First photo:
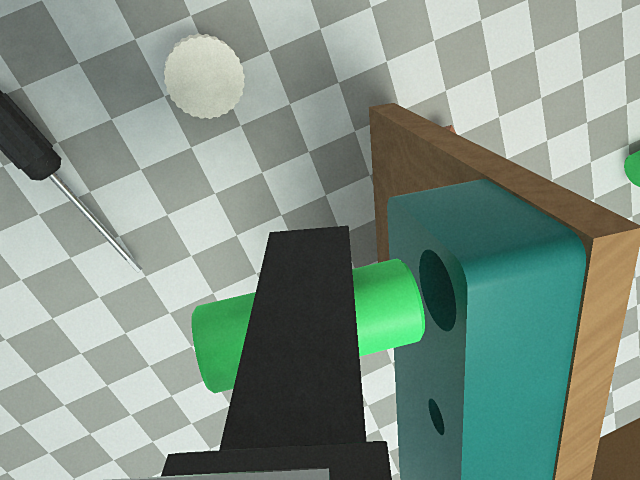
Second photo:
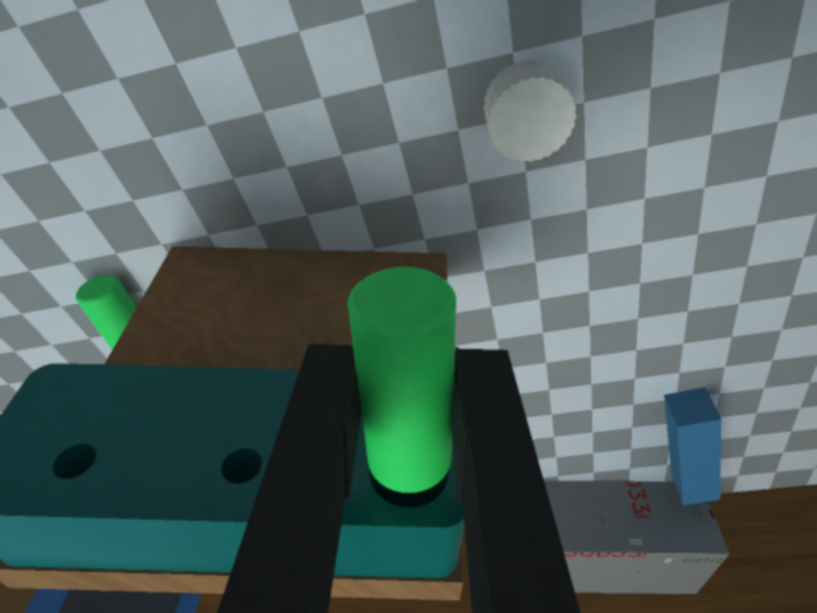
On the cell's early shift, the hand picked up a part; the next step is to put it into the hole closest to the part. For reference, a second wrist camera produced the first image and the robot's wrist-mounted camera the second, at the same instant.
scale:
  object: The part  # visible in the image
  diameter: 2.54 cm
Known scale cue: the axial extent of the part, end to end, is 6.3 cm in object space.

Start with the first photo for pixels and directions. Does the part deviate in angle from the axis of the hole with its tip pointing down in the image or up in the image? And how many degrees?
Up, 0.6 deg

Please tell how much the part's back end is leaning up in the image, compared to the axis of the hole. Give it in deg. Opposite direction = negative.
-0.6

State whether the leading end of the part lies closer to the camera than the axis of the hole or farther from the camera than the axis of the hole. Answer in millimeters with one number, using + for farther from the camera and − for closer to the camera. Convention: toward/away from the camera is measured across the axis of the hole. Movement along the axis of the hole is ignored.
-1.1

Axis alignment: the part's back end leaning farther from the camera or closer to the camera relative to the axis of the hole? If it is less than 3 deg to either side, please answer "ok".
Farther

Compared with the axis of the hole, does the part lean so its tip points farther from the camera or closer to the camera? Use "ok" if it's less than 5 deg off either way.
ok
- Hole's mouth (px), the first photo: [436, 290]
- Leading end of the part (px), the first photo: [410, 298]
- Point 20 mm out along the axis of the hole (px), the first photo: [374, 304]
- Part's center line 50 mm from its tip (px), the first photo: [247, 338]
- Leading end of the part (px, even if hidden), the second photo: [409, 457]
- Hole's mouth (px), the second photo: [409, 470]
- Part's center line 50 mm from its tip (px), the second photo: [403, 336]
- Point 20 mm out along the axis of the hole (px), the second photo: [410, 433]
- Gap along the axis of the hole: 9.0 mm
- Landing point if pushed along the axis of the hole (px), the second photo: [409, 473]
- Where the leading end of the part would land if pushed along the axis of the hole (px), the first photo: [438, 292]

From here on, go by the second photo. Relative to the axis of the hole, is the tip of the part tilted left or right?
Right

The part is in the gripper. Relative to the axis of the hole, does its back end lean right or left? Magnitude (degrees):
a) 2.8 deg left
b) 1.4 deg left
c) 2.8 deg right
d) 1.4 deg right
a

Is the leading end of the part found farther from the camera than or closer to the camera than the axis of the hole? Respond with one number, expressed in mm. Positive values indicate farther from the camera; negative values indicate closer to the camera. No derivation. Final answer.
-1.3
